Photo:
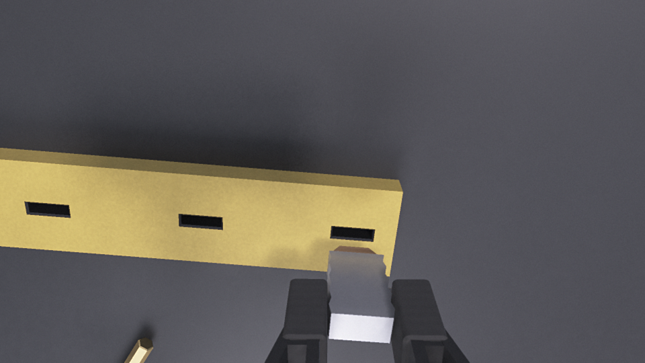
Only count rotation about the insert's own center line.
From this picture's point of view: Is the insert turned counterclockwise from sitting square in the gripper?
no
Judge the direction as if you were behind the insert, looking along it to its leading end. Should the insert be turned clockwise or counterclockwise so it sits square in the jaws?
counterclockwise
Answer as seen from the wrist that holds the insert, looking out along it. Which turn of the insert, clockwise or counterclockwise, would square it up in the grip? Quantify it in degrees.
counterclockwise, 5°
